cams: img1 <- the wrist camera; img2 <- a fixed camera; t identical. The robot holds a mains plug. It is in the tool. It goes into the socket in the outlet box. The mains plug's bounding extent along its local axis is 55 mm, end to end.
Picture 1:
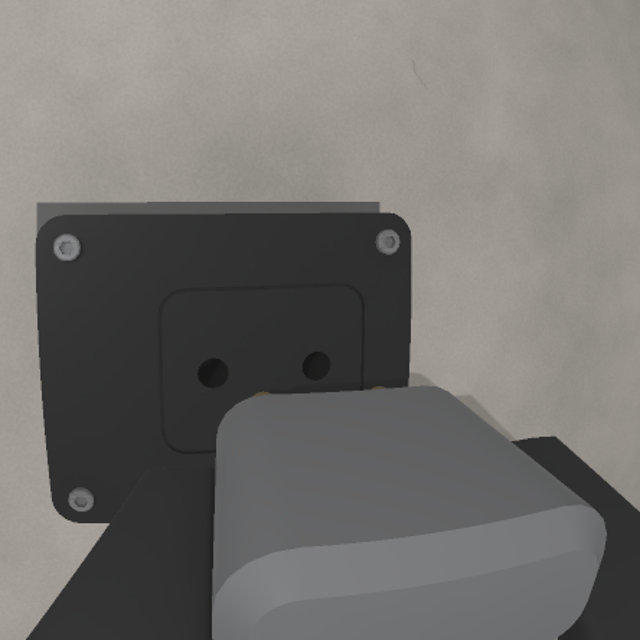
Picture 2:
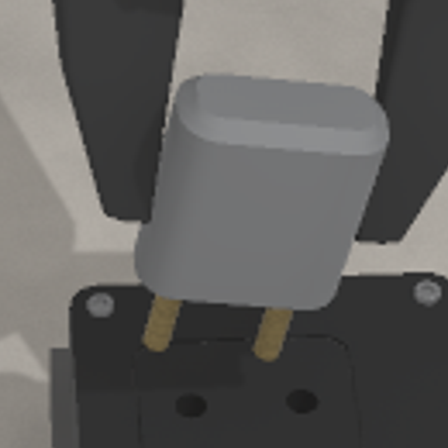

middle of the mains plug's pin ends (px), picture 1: (320, 401)
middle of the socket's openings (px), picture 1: (266, 370)
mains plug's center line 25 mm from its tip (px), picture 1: (355, 468)
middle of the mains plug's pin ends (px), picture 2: (210, 348)
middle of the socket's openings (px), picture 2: (246, 403)
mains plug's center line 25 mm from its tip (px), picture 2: (243, 241)
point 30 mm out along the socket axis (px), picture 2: (256, 282)
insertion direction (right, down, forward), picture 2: [0.03, 0.63, 0.78]
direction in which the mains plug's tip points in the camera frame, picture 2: [-0.14, 0.65, 0.75]
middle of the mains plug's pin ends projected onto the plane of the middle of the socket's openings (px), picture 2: (207, 391)
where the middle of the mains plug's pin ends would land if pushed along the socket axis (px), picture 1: (300, 383)

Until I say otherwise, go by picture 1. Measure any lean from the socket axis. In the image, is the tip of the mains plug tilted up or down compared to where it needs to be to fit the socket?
up

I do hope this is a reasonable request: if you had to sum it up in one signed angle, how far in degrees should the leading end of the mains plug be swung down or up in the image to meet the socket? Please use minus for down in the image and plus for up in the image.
-2°

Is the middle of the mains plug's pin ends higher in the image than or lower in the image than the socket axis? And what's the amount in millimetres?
3.0 mm lower

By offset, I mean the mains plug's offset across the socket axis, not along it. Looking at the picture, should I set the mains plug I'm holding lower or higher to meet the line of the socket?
higher

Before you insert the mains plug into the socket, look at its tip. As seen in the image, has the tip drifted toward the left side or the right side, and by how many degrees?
The right side, 10 degrees

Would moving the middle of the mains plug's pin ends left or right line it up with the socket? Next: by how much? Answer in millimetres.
6.4 mm left

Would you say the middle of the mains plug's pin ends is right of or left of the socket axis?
right
